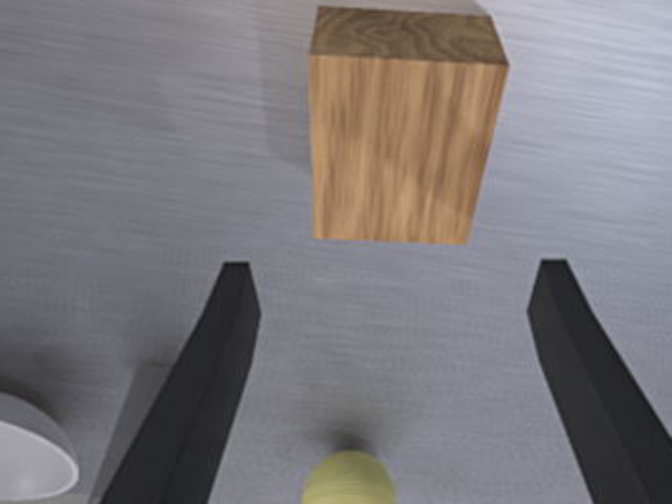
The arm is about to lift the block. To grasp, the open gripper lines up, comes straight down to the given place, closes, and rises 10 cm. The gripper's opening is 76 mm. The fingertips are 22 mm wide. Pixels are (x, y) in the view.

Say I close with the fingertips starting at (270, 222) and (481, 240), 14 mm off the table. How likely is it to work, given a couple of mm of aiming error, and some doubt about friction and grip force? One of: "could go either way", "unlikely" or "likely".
could go either way
